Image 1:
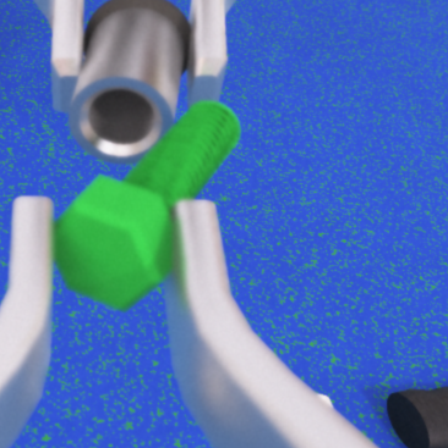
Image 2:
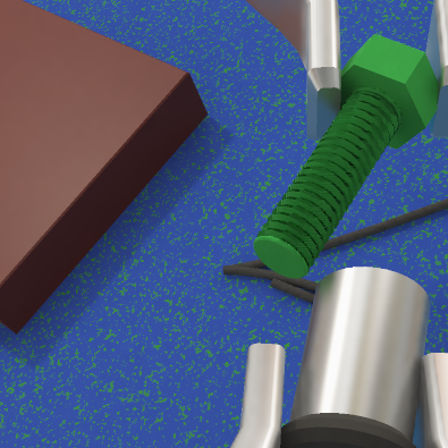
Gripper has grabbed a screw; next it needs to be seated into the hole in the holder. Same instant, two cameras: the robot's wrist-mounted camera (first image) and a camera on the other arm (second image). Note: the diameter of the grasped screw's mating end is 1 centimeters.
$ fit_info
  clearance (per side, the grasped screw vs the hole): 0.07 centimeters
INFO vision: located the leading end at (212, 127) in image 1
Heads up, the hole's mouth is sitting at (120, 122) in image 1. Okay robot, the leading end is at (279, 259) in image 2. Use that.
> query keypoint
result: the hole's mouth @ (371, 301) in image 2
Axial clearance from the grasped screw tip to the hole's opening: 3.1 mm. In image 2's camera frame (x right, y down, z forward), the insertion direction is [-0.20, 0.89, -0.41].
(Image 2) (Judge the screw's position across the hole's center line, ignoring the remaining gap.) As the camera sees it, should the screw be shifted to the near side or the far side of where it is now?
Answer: the far side
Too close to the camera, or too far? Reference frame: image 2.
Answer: Too close.
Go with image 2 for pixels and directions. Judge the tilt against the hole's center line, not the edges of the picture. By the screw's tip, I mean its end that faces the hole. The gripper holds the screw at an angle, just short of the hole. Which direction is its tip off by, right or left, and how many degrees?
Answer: Left, 19 degrees
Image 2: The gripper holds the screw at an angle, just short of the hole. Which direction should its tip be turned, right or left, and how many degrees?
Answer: Right, 19 degrees
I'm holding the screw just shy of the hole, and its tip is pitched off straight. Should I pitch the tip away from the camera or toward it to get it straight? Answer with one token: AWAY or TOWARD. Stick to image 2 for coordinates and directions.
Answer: TOWARD
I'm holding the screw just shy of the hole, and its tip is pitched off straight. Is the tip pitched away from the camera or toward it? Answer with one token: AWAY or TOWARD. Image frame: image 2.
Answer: AWAY
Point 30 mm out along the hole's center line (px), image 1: (94, 236)
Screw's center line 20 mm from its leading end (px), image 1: (161, 186)
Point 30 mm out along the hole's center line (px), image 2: (396, 152)
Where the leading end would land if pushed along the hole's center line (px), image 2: (275, 275)
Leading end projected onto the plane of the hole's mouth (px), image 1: (213, 116)
